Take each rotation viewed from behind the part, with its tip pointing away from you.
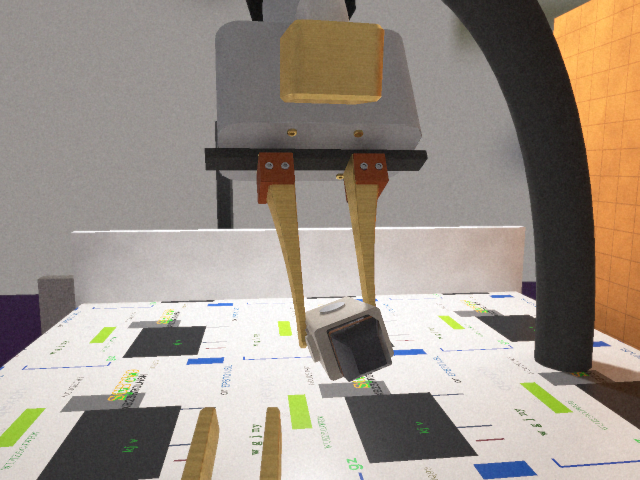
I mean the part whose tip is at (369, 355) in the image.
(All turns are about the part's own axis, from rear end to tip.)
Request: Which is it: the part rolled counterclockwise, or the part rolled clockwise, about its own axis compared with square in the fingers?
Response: Clockwise
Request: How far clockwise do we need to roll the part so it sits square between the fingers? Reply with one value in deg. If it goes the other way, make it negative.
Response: -17
